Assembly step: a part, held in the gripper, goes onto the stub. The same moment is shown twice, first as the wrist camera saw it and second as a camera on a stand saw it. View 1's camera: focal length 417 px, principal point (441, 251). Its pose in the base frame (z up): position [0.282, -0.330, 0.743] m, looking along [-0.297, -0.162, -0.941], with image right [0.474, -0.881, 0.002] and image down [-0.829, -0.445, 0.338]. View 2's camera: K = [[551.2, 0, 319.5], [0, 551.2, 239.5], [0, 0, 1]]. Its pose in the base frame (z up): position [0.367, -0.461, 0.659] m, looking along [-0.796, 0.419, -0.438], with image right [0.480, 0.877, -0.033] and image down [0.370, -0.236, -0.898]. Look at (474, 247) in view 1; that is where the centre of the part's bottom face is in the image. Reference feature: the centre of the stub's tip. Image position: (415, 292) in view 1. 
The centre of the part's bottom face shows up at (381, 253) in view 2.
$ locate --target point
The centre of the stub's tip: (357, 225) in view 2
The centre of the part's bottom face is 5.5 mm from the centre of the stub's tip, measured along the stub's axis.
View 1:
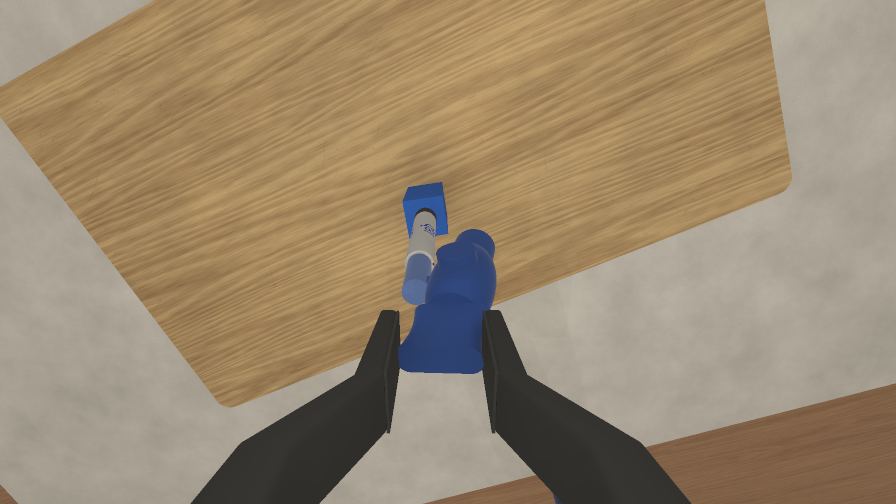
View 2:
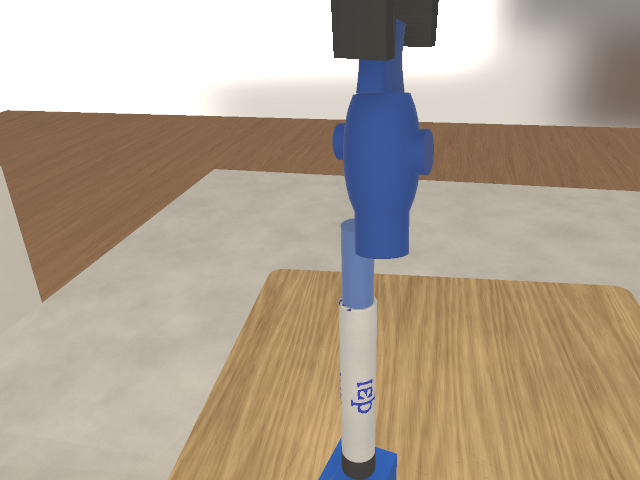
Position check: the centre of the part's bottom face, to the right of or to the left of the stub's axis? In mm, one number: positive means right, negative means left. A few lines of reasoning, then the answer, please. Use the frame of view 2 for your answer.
Leading end at (381, 253), stub at (357, 225)
Gap along the axis ≈ 5.5 mm
Pushed straight on, it lands at (381, 268)
Its miss has a component of 24.0 px right
Scale that way ≈ 2.85 px/mm
Offset = 24.0 / 2.85 = 8.4 mm
Answer: 8.4
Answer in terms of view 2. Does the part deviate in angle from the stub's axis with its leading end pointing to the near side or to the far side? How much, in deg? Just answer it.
Near side, 14°
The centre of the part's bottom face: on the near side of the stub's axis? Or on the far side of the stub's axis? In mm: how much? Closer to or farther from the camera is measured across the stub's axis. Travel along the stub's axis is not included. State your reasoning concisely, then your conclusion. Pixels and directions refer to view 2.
View 2: leading end at (381, 253), stub at (357, 225)
View 1: leading end at (474, 247), stub at (415, 292)
Let g be the gap along the axis, d the offset away from view 2's camera, and s the offset to the right in view 2
s ≈ 8.4 mm
In view 2 it looks -9.0 mm out along the axis: 0.91 g + 0.41 d - 0.01 s = -9.0
In view 1 it looks 22.1 mm across the axis (right is positive): -0.81 d - 0.59 s = 22.1
Solving: g = 5.3 mm, d = -33.4 mm
Answer: Near side, 33.4 mm
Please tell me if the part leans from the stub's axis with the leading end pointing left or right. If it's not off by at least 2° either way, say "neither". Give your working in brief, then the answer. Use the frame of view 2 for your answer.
Leading end at (381, 253)
50 mm back along its center line: (381, 91)
If it were straight, that would be at (384, 94)
The difference has a component of 2.2 px left
At about 3.46 px/mm, that's 2.2 / 3.46 = 0.6 mm
Its tail end leans asin(0.6 / 50) = 1° that way, so its leading end points right
Answer: neither
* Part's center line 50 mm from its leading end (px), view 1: (452, 316)
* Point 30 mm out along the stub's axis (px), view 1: (411, 325)
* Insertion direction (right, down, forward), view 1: [0.00, -0.34, 0.94]
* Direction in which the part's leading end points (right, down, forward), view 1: [0.21, -0.45, 0.87]
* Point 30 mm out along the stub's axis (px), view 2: (357, 148)
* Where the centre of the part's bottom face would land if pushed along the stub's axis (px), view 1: (473, 243)
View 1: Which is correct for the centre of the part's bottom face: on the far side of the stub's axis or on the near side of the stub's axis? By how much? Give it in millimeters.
Near side, 22.8 mm
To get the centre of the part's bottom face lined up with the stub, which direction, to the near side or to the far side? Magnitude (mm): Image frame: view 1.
Far side, 22.8 mm
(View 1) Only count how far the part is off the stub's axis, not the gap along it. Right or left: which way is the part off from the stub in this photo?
It's off to the right.
